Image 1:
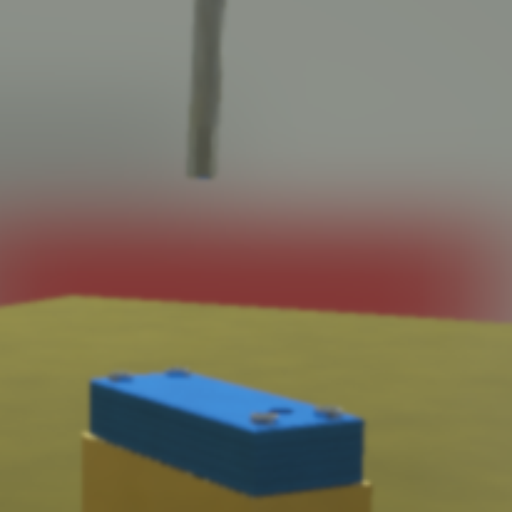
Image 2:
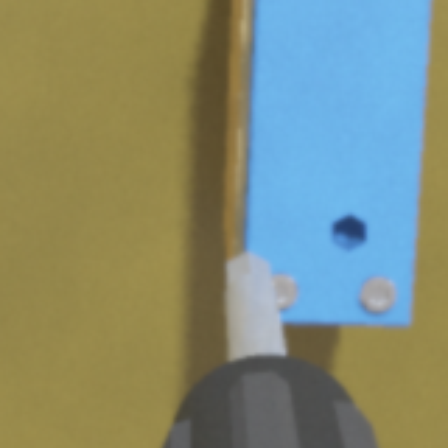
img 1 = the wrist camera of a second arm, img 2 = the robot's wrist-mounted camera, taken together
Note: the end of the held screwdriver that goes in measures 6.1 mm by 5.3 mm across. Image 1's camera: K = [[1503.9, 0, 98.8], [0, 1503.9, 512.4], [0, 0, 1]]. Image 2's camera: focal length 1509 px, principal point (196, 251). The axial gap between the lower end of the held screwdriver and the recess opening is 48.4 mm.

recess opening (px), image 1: (281, 411)
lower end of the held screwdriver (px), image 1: (201, 177)
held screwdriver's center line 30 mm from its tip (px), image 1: (209, 20)
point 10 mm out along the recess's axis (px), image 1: (282, 364)
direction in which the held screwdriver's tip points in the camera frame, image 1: [-0.03, 0.95, 0.30]
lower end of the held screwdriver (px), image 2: (247, 273)
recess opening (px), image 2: (349, 233)
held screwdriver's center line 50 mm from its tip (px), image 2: (265, 430)
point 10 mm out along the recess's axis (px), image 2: (355, 246)
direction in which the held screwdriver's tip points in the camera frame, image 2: [0.00, -0.28, 0.96]
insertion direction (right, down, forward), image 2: [0.00, -0.22, 0.98]
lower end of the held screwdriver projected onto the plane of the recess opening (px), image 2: (237, 202)
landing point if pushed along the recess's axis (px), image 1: (198, 415)
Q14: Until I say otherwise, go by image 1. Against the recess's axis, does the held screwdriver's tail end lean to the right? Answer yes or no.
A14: yes
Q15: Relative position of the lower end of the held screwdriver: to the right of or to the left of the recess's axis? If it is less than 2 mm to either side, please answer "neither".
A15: left
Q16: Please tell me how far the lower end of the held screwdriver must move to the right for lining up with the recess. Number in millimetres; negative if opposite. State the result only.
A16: 17.4
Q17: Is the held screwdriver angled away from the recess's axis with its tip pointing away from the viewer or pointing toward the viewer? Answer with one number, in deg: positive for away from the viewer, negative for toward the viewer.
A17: 3
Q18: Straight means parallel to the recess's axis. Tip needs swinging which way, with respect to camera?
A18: Toward the camera.
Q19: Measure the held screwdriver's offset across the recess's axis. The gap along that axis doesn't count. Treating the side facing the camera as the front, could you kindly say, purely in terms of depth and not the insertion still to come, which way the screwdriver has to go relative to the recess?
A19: Toward the back
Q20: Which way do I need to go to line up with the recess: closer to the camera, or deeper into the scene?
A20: Deeper into the scene.
